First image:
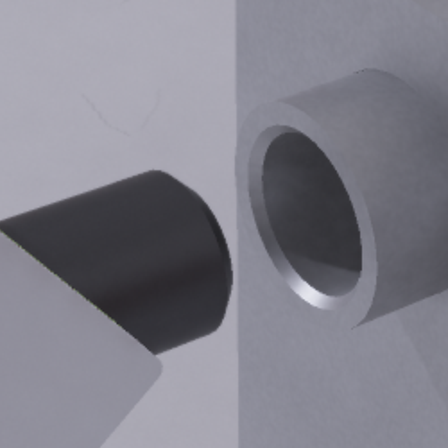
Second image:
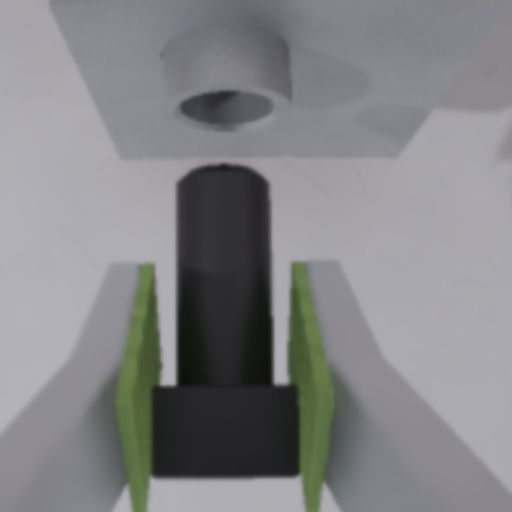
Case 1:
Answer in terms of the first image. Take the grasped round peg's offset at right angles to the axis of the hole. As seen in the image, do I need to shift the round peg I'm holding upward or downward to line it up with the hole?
downward
